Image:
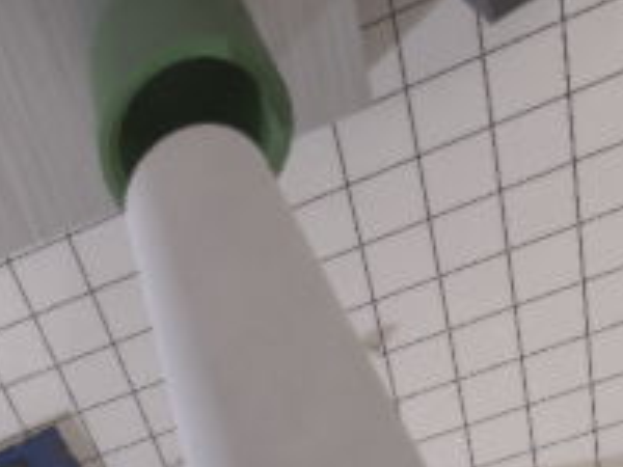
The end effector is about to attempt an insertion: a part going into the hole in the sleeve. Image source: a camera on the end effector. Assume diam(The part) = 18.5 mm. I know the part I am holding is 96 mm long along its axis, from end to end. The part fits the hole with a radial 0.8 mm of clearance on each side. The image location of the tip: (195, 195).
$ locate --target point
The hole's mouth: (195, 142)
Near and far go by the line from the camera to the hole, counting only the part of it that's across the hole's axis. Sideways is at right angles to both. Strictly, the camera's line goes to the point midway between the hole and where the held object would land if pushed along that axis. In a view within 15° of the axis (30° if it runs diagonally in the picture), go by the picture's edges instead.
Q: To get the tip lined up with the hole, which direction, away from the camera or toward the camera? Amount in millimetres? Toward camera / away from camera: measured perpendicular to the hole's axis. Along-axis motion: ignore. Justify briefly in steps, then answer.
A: Tip at (195, 195), hole at (195, 142)
Gap along the axis ≈ 7.7 mm
Pushed straight in, it lands at (189, 171)
Its miss has a component of 25.2 px away from the camera
Scale that way ≈ 7.36 px/mm
Offset = 25.2 / 7.36 = 3.4 mm
Answer: 3.4 mm toward

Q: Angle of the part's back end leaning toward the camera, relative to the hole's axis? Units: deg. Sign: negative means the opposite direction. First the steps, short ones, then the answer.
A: If it were straight, the part would be seen about 24° from end-on
It's seen about 23° from end-on
Its back end leans 24 - 23 = 1° toward the camera, so its tip points away from the camera
Answer: +1

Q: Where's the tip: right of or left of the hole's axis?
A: Left

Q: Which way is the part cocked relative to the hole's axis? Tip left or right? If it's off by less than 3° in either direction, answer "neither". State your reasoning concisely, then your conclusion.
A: Tip at (195, 195)
50 mm back along its center line: (270, 396)
If it were straight, that would be at (255, 408)
The difference has a component of 18.1 px right
At about 10.89 px/mm, that's 18.1 / 10.89 = 1.7 mm
Its back end leans asin(1.7 / 50) = 2° that way, so its tip points left
Answer: neither

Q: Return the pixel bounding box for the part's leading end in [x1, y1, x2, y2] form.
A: [139, 135, 252, 250]

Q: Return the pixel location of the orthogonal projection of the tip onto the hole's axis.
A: (202, 165)
